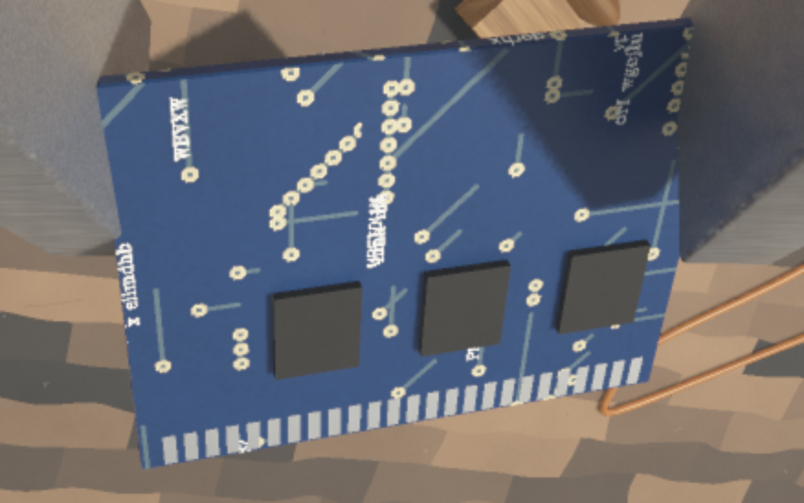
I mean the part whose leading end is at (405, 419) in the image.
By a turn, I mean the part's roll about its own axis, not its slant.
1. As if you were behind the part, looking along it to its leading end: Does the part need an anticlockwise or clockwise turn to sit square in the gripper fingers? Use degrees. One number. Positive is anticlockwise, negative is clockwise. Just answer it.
-17
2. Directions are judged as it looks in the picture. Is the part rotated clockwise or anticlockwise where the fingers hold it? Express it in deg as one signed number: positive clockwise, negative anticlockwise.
-17
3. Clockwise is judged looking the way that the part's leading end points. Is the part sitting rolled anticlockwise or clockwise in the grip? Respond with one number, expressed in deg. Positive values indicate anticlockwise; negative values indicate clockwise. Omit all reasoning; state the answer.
+17
